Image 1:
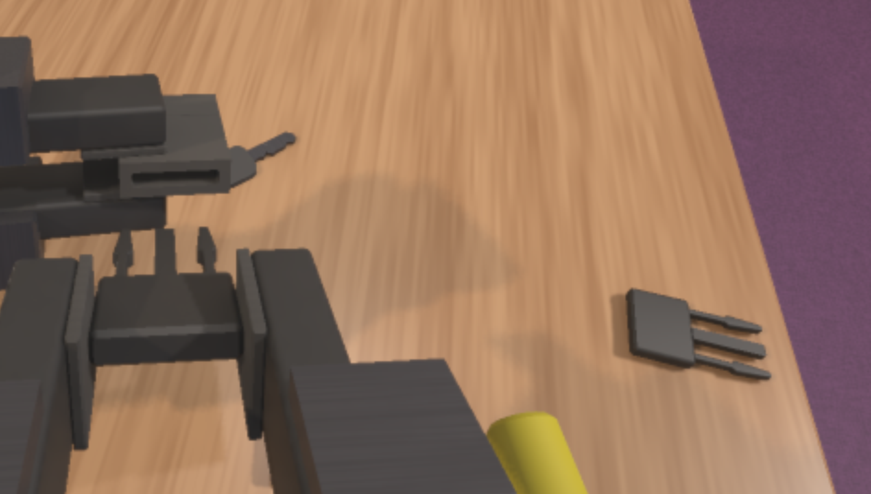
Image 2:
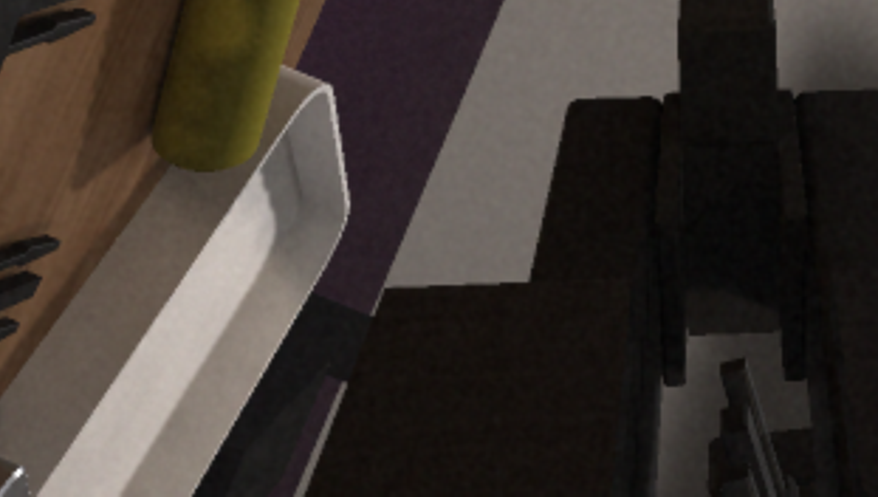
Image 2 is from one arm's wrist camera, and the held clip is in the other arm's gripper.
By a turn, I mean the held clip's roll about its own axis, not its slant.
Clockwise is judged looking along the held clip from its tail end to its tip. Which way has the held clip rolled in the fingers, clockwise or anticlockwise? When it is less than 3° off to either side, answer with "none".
none
